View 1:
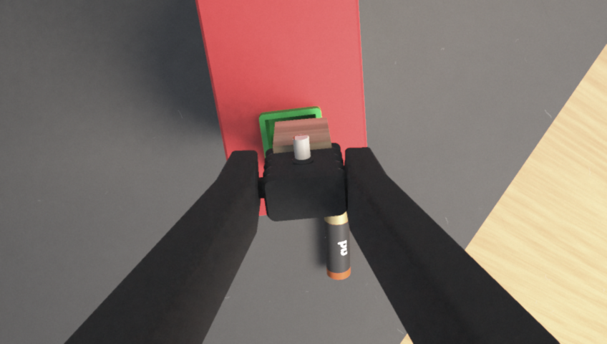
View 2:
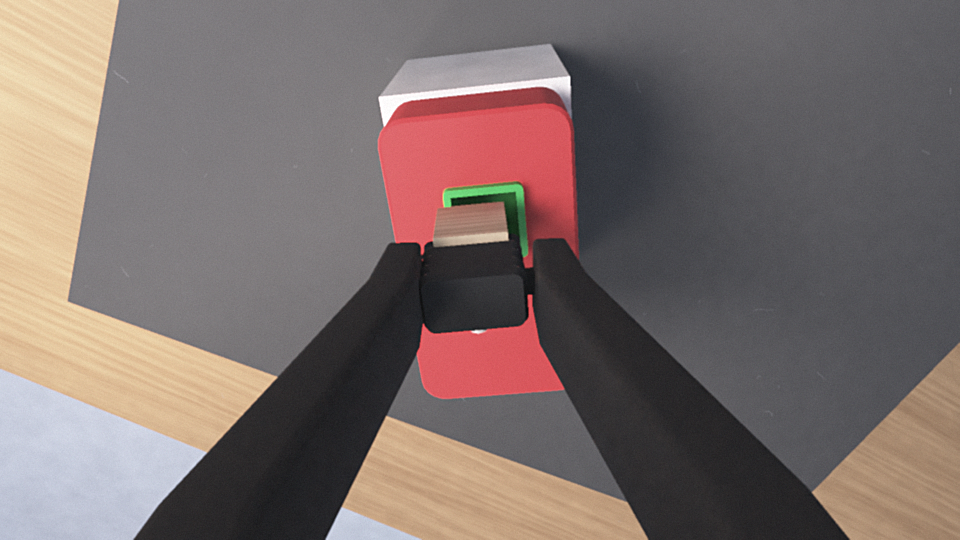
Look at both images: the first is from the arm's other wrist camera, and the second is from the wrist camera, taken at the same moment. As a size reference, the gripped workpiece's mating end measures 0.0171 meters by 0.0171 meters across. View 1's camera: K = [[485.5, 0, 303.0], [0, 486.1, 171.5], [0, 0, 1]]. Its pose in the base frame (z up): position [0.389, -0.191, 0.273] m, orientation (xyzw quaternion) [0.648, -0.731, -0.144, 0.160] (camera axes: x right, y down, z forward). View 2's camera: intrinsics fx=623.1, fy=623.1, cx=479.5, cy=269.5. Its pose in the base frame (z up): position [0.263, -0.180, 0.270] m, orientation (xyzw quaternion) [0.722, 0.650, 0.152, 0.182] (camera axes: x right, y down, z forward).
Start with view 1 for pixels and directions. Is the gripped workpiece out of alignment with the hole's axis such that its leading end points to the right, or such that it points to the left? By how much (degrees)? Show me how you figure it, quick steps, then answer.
Leading end at (303, 140)
30 mm back along its center line: (305, 181)
If it were straight, that would be at (308, 178)
The difference has a component of 3.5 px to the left
At about 3.52 px/mm, that's 3.5 / 3.52 = 1.0 mm
Its rear end leans asin(1.0 / 30) = 2° that way, so its leading end points to the right
So: right, 2 degrees
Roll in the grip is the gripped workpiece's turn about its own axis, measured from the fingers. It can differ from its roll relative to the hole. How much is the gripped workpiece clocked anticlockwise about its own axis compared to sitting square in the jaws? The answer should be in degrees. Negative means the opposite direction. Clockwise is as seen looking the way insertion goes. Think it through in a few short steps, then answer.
Across its leading end, its midline runs from (281, 142) to (324, 138)
Square in the fingers, that would run from (281, 141) to (325, 140)
So it's rolled about 4° anticlockwise
So: 4
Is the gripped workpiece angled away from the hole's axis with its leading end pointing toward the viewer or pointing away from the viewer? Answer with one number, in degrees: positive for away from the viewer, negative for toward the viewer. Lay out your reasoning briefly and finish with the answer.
Leading end at (303, 140)
30 mm back along its center line: (305, 181)
If it were straight, that would be at (308, 178)
The difference has a component of 2.6 px away from the viewer
At about 3.17 px/mm, that's 2.6 / 3.17 = 0.8 mm
Its rear end leans asin(0.8 / 30) = 2° that way, so its leading end points toward the viewer
So: -2
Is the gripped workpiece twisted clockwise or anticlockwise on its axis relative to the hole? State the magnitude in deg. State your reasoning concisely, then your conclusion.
Across its leading end, its midline runs from (281, 142) to (324, 138)
Matched to the hole, that would run from (281, 143) to (324, 138)
So it's rolled about 1° clockwise
So: clockwise, 1 degree
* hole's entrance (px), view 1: (293, 140)
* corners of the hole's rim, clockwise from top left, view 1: (264, 120), (315, 113), (320, 160), (271, 166)
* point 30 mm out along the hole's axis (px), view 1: (296, 178)
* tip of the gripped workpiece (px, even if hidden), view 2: (473, 232)
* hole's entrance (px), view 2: (486, 225)
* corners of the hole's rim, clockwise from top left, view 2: (450, 197), (515, 191), (521, 251), (458, 256)
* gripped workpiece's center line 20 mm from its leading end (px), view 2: (473, 264)
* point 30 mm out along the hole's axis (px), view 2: (485, 277)
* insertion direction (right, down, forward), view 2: [0.02, -0.46, 0.89]
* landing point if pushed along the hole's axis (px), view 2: (473, 228)
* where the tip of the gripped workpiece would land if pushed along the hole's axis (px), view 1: (303, 138)
